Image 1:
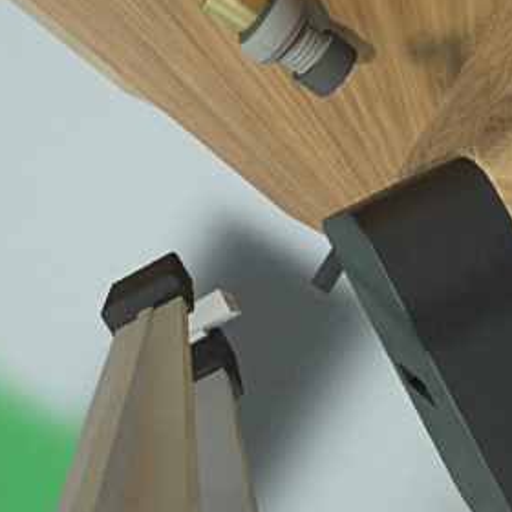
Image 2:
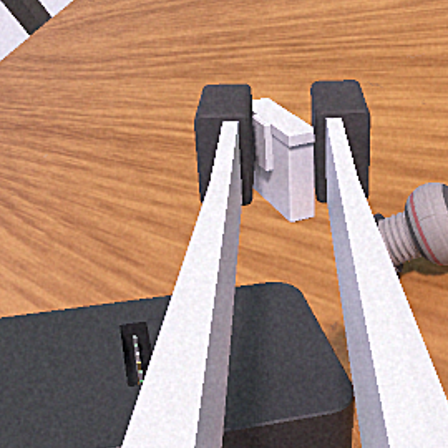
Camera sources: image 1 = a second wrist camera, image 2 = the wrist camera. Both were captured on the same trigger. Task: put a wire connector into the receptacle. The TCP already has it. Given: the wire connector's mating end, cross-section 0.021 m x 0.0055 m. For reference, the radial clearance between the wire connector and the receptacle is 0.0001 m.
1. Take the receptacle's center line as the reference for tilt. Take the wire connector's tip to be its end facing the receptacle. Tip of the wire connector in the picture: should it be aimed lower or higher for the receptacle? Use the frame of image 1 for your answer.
lower

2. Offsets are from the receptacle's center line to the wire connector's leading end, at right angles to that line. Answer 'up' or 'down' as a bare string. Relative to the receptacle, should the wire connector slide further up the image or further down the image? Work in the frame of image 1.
down
